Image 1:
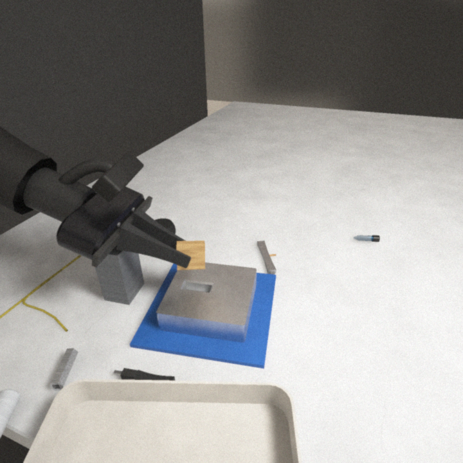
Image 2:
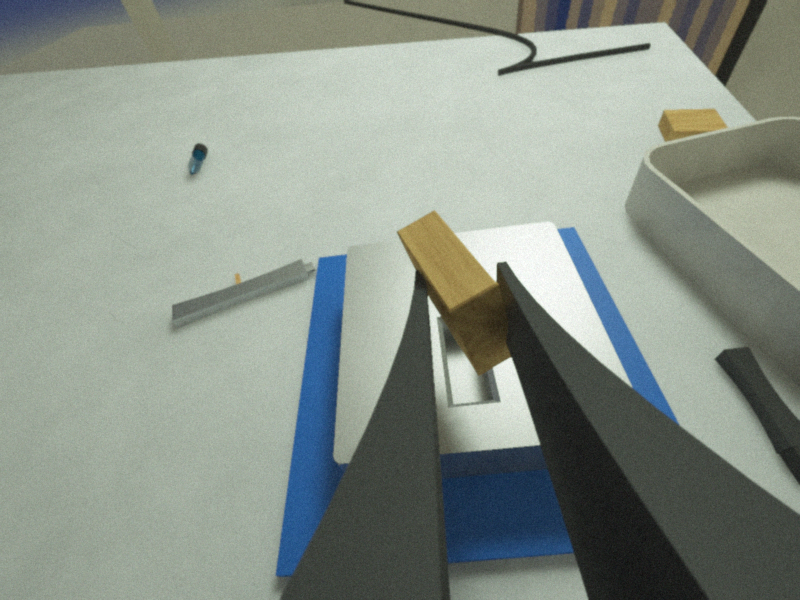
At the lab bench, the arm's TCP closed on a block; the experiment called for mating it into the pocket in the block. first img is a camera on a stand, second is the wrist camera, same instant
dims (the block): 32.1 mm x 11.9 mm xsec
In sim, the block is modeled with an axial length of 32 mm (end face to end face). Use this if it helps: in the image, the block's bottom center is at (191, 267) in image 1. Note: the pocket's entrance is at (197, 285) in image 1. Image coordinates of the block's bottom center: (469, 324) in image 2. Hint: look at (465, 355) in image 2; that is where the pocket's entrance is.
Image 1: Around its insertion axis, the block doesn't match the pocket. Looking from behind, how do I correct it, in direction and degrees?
Clockwise by 19°
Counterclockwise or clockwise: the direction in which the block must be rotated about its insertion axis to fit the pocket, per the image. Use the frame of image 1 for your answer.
clockwise
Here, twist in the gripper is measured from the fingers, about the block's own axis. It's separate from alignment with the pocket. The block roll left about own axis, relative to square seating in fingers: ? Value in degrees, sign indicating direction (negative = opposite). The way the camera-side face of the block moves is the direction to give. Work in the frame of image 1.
-21
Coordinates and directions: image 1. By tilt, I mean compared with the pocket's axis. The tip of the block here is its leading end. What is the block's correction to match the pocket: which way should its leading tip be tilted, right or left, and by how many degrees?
Right, 4 degrees
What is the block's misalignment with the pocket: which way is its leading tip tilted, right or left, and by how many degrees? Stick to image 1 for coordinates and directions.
Left, 4 degrees
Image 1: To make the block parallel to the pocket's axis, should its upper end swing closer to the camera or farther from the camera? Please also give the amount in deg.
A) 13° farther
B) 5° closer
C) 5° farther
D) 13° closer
D
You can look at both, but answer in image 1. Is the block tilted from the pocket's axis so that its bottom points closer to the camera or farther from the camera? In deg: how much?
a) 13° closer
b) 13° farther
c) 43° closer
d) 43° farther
a
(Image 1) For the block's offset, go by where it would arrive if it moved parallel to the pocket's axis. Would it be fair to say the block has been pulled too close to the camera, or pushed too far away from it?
pushed
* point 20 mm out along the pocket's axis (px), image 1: (196, 273)
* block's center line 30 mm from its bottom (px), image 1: (190, 243)
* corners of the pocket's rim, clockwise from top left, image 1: (185, 280), (212, 283), (209, 291), (182, 287)
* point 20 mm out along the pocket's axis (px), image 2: (466, 323)
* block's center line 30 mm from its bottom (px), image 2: (442, 258)
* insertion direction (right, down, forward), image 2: [0.11, 0.65, 0.76]
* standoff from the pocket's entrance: 27.3 mm
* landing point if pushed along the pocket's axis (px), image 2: (468, 369)
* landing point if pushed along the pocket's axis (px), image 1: (192, 285)
